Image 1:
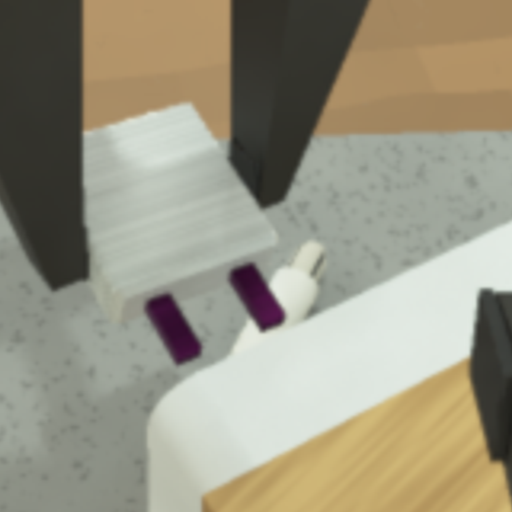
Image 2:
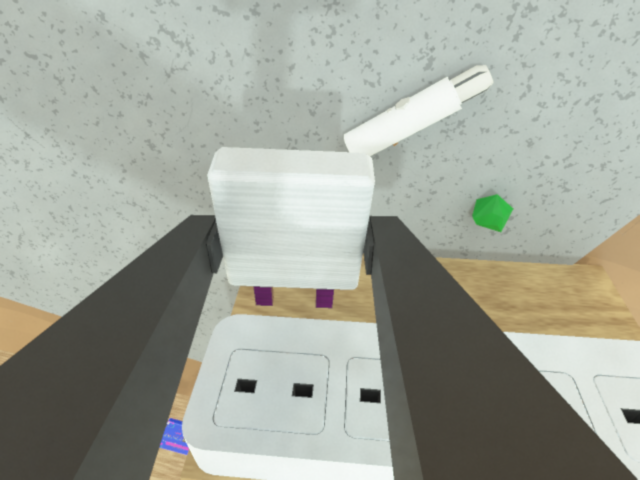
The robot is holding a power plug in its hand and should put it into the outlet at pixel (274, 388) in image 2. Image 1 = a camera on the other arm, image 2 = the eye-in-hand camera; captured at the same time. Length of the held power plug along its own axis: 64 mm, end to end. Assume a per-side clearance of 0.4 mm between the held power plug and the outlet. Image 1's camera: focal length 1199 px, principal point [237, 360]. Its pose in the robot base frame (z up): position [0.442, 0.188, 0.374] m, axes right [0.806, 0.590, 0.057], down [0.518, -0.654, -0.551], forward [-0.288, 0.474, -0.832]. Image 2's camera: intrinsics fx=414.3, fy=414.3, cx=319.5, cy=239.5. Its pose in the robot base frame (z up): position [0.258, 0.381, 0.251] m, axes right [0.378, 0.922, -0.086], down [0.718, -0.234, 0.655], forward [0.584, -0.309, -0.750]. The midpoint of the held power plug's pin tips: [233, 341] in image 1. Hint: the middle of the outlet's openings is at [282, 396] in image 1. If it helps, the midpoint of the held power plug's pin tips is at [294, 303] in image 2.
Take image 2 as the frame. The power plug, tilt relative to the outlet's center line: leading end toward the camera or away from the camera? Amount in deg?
Away, 5 deg
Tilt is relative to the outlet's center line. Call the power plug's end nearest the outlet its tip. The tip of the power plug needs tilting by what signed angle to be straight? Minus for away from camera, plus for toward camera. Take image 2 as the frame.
+5°
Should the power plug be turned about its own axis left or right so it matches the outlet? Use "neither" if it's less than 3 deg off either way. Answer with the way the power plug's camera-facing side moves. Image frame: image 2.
Left
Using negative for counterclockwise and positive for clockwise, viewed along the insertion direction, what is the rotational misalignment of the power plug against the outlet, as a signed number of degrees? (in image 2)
-4°
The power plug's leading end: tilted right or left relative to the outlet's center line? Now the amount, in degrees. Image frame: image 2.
Left, 2 deg
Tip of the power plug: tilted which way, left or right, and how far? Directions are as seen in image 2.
2° to the left
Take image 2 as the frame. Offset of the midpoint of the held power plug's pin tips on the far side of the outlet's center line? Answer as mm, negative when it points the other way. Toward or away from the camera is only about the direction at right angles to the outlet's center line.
18
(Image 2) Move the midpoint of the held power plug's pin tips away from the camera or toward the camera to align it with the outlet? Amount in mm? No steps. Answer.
Toward, 18 mm
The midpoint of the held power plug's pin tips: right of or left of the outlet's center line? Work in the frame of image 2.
Right
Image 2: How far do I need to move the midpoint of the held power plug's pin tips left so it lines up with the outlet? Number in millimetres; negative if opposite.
11
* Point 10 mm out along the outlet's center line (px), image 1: [255, 360]
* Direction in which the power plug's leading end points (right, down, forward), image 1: [0.48, 0.79, -0.39]
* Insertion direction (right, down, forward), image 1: [0.52, 0.73, -0.44]
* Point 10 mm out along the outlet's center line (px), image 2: [272, 373]
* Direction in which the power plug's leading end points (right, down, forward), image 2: [-0.04, 0.69, 0.72]
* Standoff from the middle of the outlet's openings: 27 mm
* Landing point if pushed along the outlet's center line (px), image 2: [297, 345]
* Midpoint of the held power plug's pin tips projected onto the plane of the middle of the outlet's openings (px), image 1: [299, 432]
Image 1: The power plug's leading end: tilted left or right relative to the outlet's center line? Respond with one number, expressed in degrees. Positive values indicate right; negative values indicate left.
-4
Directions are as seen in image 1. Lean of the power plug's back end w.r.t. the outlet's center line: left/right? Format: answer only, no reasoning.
Right
